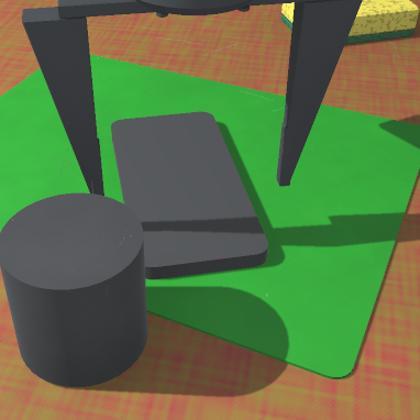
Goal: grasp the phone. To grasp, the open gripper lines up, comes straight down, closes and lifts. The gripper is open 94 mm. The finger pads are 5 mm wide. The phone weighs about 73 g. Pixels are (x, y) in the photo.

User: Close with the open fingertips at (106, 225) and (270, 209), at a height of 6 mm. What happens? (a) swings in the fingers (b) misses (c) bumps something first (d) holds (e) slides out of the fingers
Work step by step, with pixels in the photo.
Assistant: Way in: clear.
The fingers overlap it by 3 mm from their tips.
Width at the pads: 70 mm
Once gripped, the pads press on it head-on.
Weight: about 73 g
Center of mass: (180, 183), 34 mm horizontally from the middle of where it's gripped
The pads can hold that.
Answer: d
